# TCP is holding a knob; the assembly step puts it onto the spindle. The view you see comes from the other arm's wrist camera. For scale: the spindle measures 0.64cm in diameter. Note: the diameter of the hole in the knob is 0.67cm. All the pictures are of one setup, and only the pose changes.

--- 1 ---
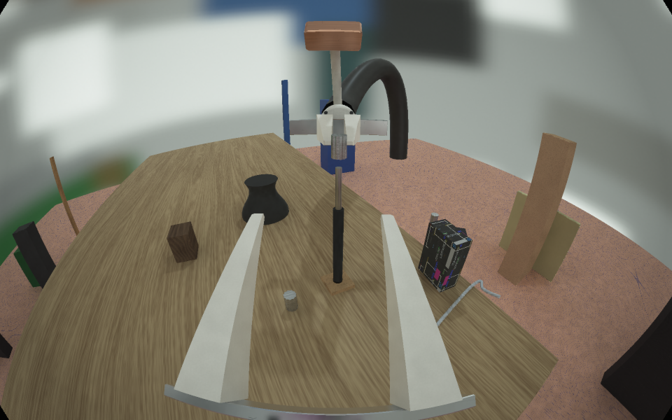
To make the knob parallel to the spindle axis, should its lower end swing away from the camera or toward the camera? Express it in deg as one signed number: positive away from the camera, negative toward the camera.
0
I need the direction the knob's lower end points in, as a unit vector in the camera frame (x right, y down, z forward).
[-0.01, 0.88, 0.47]
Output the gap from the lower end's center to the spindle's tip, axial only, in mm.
10 mm

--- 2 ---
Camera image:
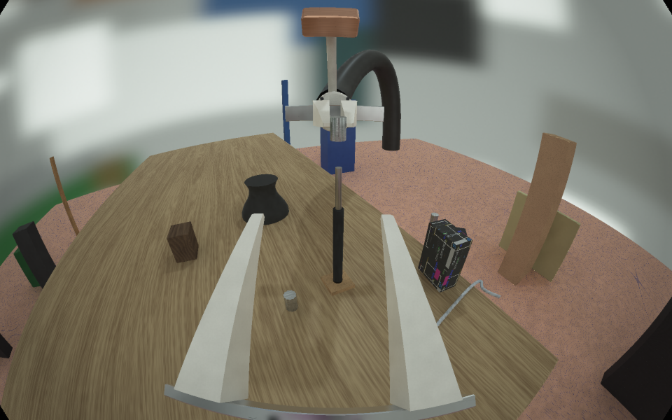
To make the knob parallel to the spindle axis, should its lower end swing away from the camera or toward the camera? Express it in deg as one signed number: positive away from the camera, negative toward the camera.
-1
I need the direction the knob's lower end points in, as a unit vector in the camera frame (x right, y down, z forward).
[-0.01, 0.87, 0.49]
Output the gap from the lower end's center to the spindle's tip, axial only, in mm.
27 mm

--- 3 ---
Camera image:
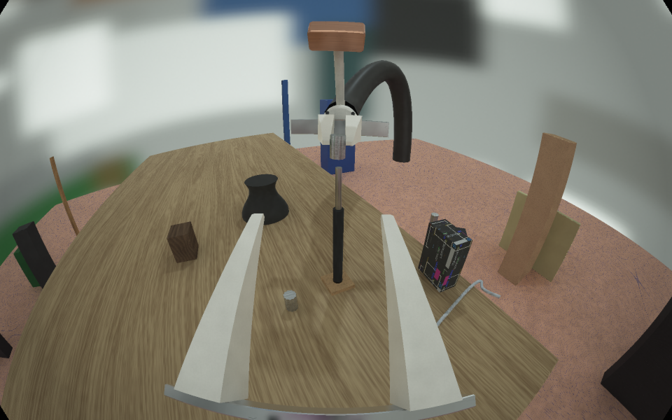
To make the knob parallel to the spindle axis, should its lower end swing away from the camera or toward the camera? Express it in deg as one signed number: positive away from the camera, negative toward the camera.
0
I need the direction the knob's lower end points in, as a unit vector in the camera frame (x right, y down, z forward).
[-0.03, 0.88, 0.47]
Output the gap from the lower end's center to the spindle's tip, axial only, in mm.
10 mm

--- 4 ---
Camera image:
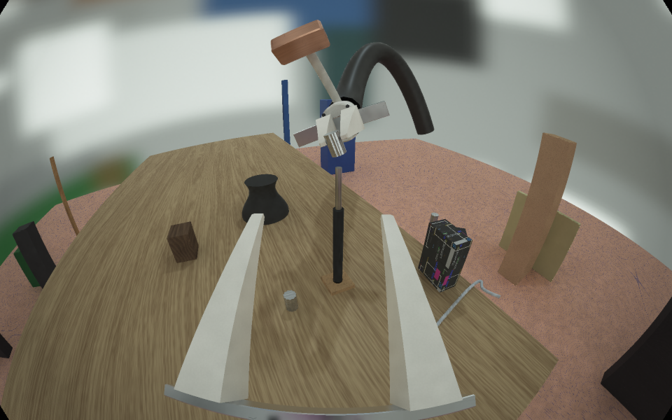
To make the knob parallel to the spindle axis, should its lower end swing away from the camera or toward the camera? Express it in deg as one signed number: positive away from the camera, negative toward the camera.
0
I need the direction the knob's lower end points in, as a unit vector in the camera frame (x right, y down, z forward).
[0.36, 0.83, 0.43]
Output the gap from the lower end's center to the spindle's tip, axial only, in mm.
13 mm

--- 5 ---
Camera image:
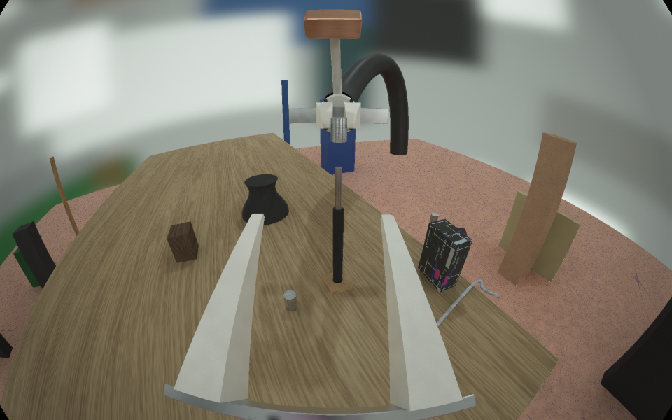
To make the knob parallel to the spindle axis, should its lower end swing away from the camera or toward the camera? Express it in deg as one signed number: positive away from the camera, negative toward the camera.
0
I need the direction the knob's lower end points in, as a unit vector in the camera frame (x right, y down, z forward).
[0.00, 0.88, 0.47]
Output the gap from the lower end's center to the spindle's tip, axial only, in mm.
26 mm

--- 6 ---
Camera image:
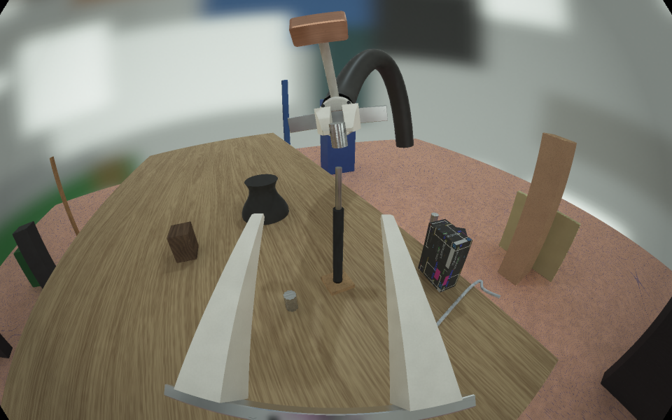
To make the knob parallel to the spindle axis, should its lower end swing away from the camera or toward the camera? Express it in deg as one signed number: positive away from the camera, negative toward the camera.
0
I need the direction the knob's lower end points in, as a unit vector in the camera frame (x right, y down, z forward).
[0.13, 0.87, 0.47]
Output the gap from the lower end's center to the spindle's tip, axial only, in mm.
22 mm
